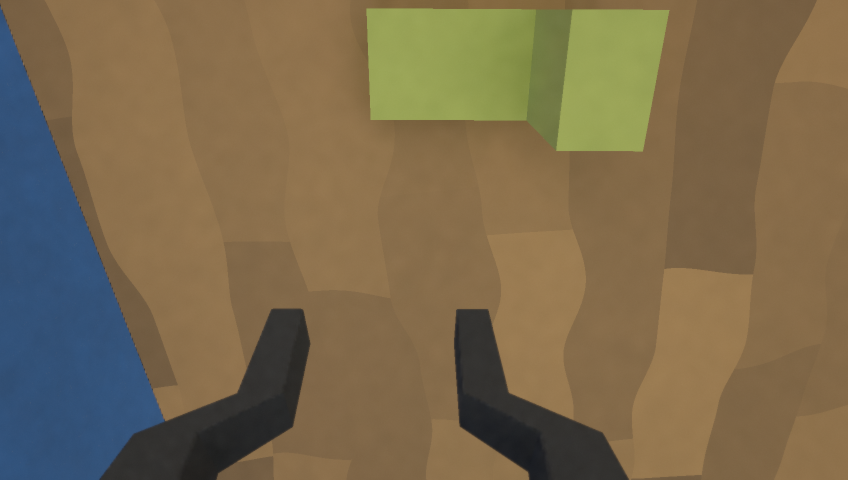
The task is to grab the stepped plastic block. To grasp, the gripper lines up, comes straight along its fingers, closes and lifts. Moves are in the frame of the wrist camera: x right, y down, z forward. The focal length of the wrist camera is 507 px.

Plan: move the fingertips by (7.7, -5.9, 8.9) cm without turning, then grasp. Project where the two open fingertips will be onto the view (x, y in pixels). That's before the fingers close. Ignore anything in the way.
(526, 160) and (615, 160)

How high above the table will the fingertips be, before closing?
3.5 cm

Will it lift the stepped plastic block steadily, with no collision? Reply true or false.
false

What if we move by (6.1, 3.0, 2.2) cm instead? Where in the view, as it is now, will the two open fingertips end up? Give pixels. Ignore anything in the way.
(519, 412) and (645, 411)

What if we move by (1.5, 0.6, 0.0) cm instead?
(362, 350) and (509, 350)
